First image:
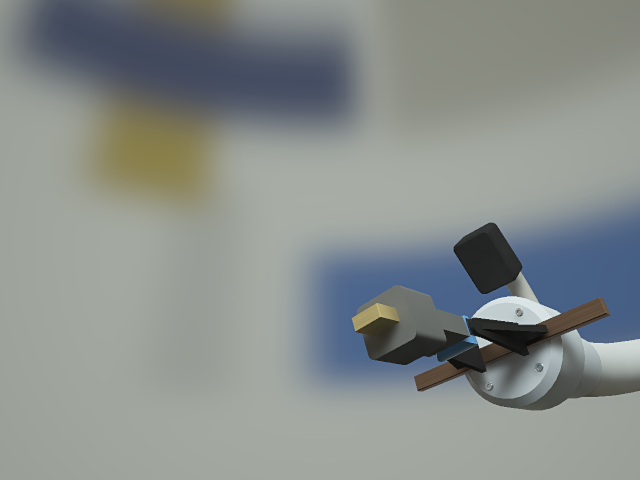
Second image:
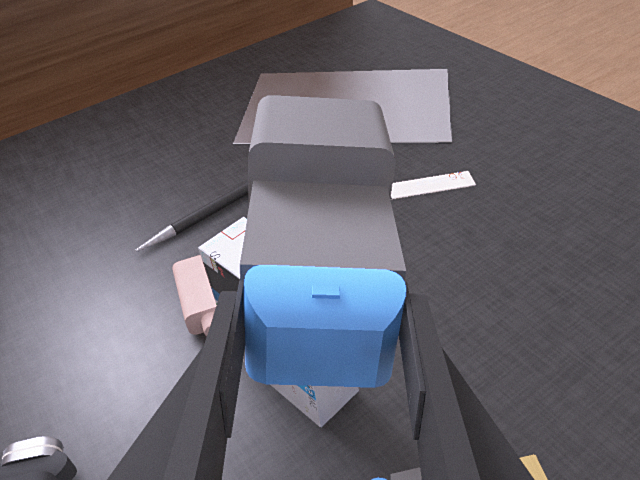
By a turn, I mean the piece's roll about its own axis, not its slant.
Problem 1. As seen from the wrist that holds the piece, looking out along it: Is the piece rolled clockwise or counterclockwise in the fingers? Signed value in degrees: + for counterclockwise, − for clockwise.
-3

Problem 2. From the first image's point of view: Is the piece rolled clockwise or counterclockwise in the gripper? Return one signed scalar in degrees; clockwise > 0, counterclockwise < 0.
-3

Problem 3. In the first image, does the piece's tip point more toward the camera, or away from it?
Toward
